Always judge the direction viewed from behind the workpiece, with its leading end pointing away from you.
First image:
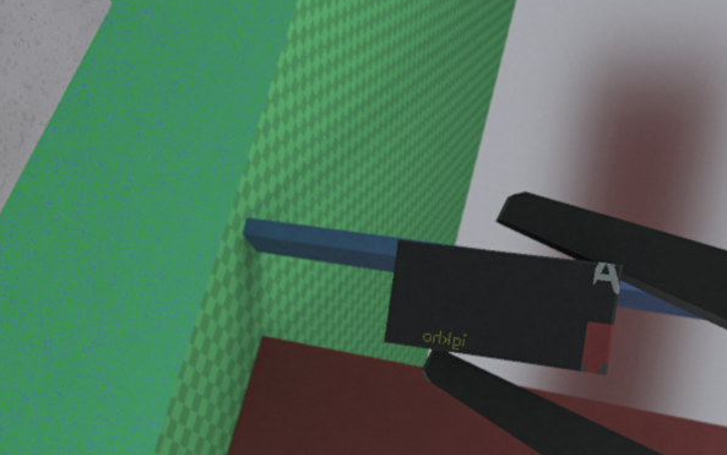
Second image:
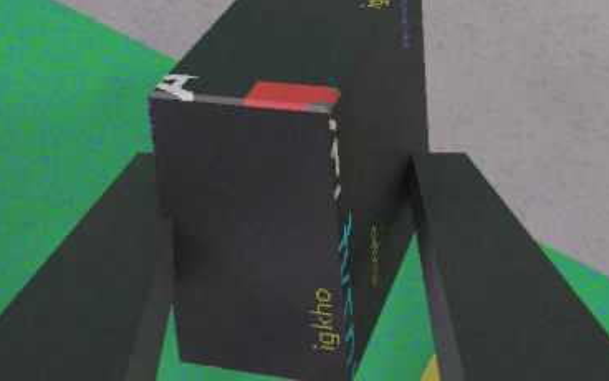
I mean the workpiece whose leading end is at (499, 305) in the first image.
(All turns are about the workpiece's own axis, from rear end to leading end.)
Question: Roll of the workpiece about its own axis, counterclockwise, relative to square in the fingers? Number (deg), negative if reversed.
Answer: -18
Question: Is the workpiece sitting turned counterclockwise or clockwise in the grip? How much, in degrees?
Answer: 18 degrees clockwise
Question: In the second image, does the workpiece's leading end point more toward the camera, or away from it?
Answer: away
